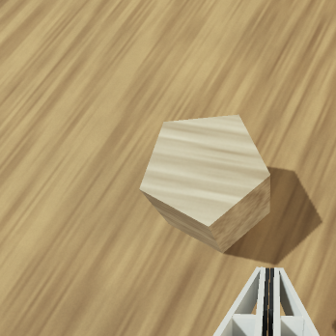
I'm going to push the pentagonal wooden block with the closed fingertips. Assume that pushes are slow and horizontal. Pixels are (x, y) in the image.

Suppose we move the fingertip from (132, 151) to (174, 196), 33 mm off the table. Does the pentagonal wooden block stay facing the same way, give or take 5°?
No
